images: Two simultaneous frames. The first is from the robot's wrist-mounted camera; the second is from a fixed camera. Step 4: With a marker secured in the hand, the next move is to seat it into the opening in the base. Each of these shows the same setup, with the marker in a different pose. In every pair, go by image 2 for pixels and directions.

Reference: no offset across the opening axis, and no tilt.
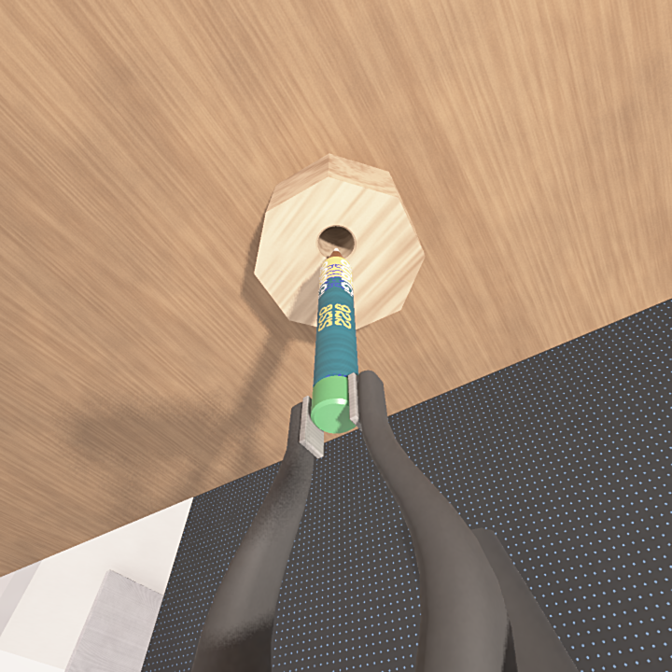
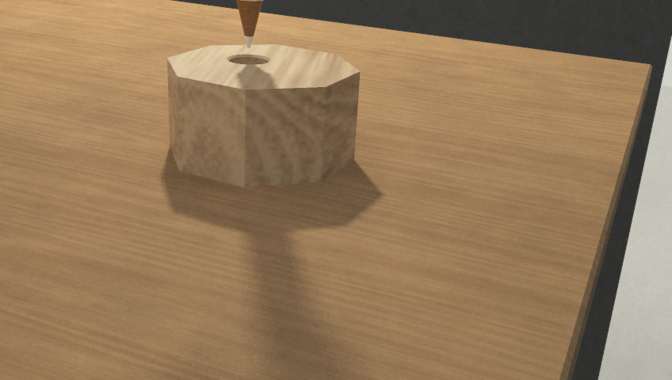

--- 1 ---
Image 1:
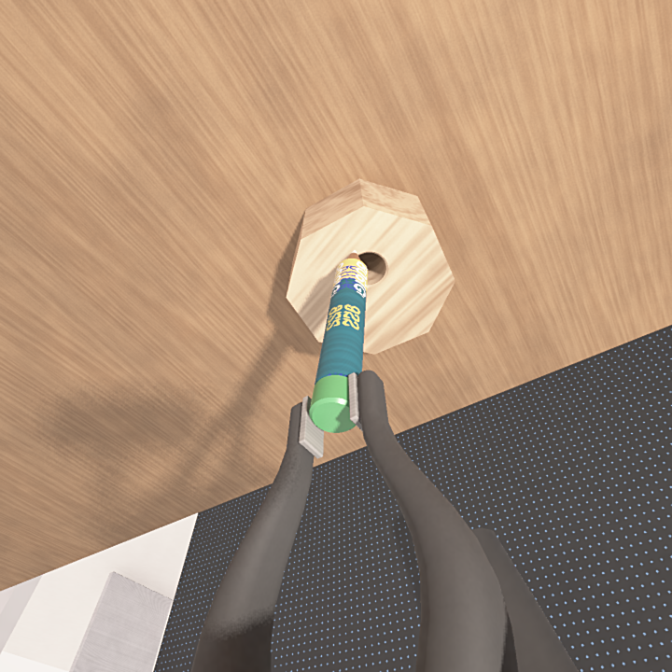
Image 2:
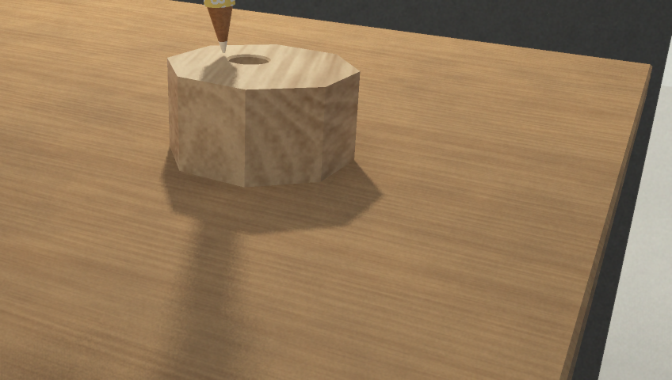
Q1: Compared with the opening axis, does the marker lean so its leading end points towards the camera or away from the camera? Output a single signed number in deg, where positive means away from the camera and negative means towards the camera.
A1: 2
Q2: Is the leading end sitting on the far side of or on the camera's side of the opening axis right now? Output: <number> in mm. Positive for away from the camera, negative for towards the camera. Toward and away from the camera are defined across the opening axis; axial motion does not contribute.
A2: 6.8
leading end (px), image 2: (223, 52)

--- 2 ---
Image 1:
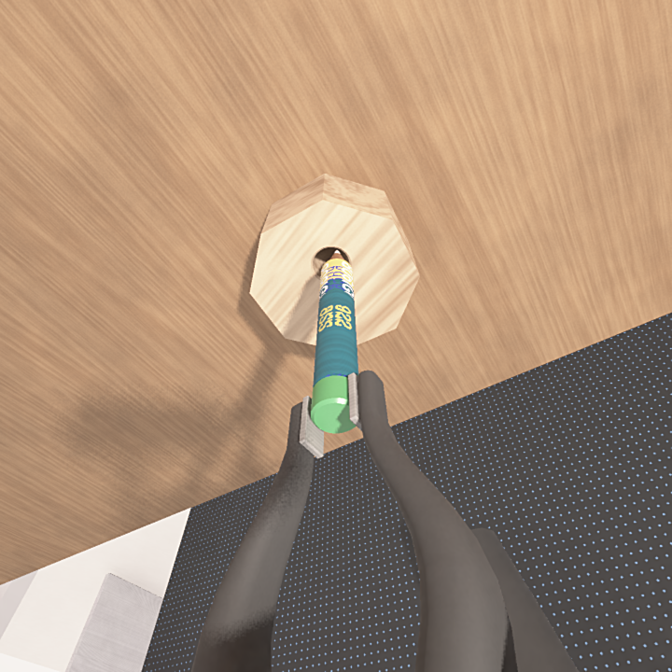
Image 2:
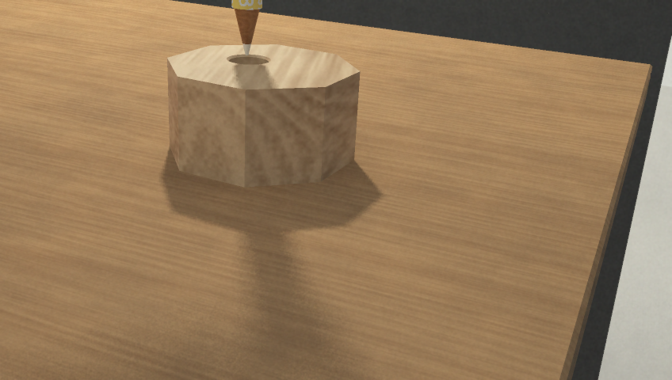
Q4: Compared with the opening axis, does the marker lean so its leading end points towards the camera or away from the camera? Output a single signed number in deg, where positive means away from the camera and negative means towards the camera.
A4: 0
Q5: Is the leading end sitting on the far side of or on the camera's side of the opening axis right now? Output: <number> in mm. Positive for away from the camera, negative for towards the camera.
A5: 8.6
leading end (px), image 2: (246, 55)

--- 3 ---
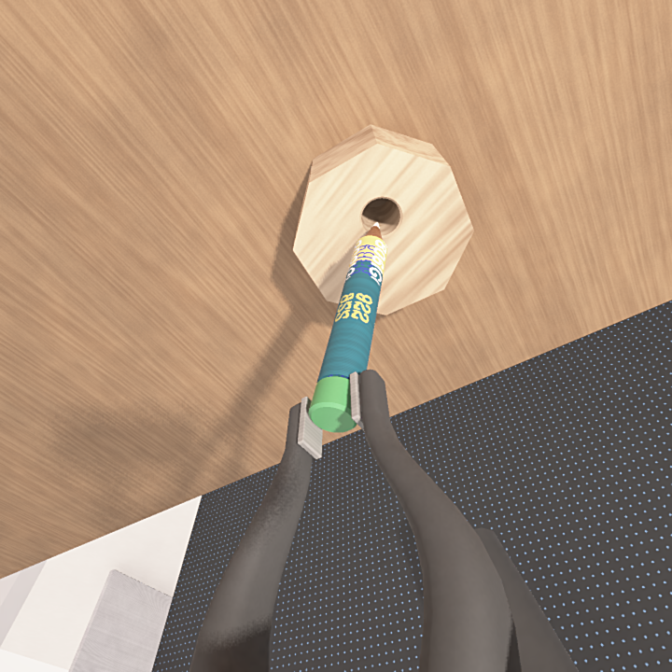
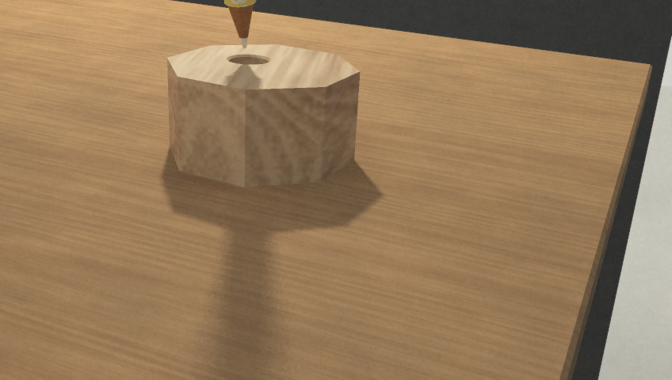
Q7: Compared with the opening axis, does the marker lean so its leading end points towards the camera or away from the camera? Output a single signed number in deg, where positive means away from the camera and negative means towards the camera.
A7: 12
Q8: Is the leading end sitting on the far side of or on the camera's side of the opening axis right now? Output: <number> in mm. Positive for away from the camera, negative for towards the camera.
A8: -1.7
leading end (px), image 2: (244, 47)
